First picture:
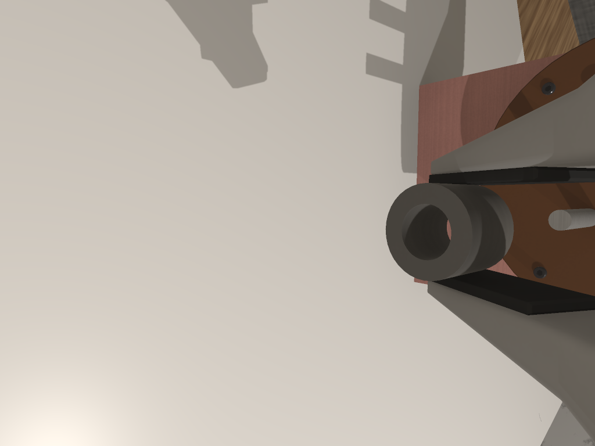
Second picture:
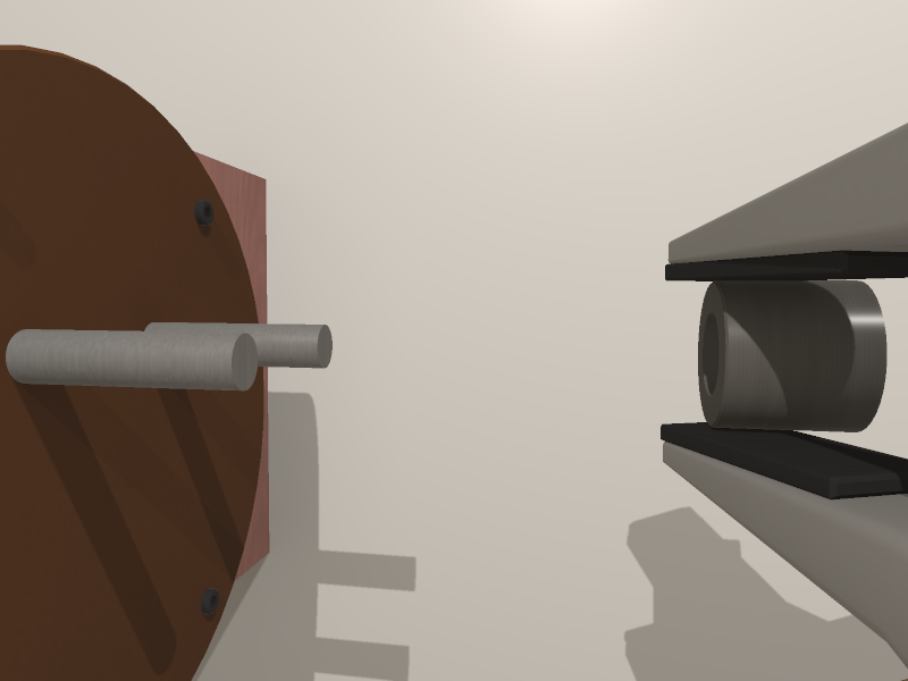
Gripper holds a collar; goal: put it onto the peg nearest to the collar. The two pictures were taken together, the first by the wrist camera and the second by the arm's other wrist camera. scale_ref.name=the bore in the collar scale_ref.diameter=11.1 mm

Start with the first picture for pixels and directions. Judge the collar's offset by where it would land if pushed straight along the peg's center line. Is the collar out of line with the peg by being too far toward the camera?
No
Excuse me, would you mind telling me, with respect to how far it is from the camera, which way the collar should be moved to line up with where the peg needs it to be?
Nearer the camera
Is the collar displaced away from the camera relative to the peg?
Yes
